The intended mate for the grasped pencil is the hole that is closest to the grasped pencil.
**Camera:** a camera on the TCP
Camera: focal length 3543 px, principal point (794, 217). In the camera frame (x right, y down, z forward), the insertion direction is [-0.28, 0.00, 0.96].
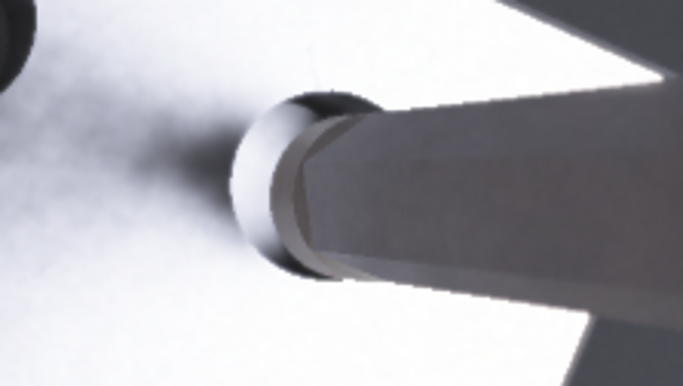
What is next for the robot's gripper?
It's lined up and straight, so slide it straight in.
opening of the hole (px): (328, 185)
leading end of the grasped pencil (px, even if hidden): (348, 197)
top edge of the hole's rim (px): (328, 89)
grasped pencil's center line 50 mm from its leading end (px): (547, 202)
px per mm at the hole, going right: 17.9
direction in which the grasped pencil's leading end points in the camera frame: [-0.28, -0.01, 0.96]
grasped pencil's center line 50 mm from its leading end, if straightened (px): (549, 194)
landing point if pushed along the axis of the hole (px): (327, 197)
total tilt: 0 deg
